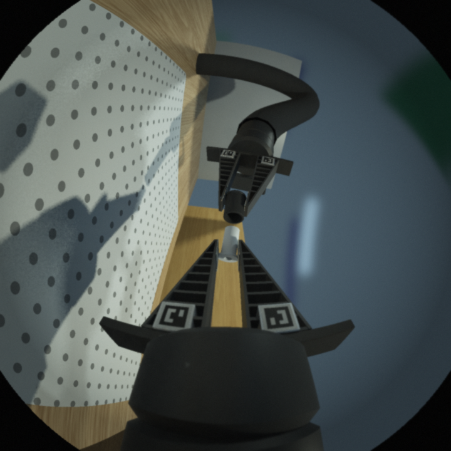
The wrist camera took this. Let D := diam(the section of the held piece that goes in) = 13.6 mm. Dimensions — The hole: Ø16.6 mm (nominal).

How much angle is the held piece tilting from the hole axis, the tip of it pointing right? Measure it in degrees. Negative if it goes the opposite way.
2
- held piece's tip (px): (232, 229)
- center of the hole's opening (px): (233, 218)
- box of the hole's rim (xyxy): [225, 212, 242, 223]
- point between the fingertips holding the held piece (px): (228, 247)
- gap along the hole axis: 12.4 mm
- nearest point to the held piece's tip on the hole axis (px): (232, 228)
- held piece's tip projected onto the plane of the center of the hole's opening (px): (233, 219)
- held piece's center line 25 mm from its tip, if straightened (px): (229, 253)
